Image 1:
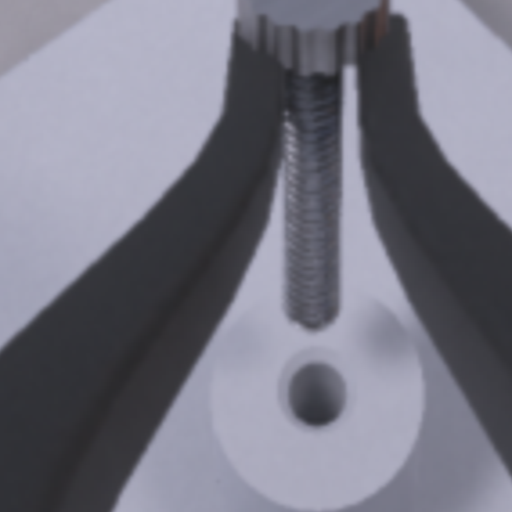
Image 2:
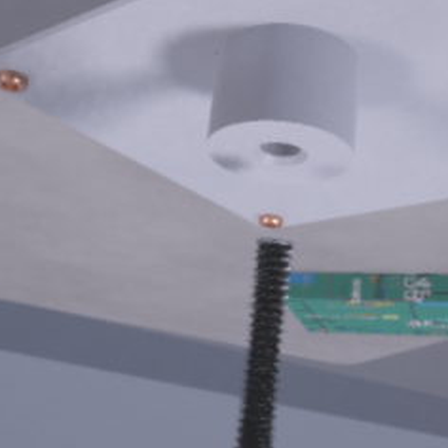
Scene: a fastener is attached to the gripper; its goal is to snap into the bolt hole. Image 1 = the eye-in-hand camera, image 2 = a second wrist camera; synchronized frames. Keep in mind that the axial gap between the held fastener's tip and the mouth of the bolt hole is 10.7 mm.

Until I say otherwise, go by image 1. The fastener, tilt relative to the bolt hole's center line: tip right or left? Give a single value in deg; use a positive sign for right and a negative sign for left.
-1
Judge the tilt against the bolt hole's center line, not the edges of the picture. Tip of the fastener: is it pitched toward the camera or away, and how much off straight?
Toward, 12°
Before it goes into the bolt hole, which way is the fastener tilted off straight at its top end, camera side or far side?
Far side
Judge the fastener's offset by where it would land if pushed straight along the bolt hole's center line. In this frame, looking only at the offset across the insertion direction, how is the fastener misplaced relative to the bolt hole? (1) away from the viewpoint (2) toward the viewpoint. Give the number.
1
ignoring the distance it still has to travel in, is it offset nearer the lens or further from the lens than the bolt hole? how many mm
further from the lens, 1.8 mm
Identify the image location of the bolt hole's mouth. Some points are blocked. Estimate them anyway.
(317, 389)
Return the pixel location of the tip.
(311, 308)
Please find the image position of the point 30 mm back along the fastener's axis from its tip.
(313, 42)
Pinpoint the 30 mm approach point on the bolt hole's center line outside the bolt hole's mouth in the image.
(316, 209)
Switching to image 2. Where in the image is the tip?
(275, 240)
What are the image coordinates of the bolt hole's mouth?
(279, 154)
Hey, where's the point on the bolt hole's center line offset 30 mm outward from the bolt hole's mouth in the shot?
(257, 399)
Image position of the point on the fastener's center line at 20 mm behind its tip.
(257, 409)
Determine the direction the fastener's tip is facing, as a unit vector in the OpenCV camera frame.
[0.11, -0.97, 0.23]
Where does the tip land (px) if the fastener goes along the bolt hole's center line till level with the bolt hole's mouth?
(282, 160)
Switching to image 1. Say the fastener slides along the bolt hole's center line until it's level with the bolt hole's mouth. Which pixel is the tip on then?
(311, 367)
